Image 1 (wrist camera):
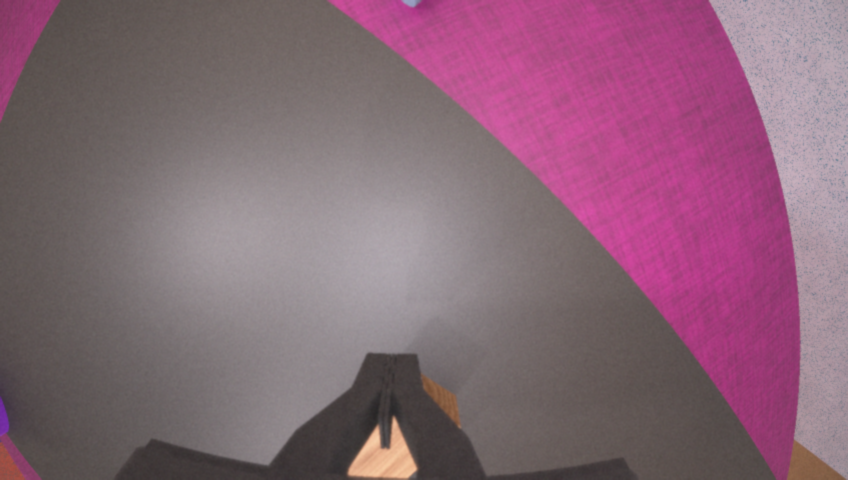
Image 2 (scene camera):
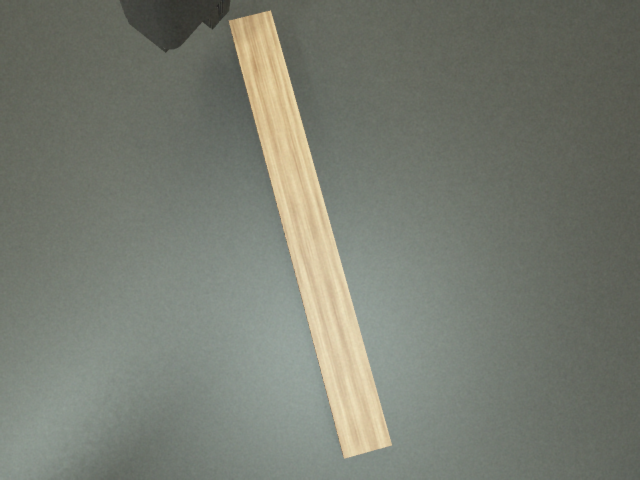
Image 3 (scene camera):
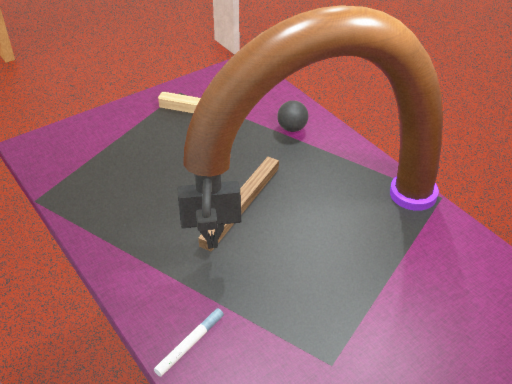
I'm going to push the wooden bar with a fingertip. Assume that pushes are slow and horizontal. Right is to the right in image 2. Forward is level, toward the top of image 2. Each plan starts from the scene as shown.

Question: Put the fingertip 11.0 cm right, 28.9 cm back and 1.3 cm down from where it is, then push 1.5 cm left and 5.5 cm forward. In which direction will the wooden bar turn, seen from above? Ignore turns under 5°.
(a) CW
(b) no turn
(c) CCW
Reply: b

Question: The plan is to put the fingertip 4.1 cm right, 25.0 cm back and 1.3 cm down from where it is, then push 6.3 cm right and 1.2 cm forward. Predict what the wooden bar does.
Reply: It slides, and turns counterclockwise by about 15° (seen from above).

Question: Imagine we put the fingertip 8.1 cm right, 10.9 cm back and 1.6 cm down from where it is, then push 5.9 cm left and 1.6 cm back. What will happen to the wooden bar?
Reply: It slides, and turns counterclockwise by about 25° (seen from above).
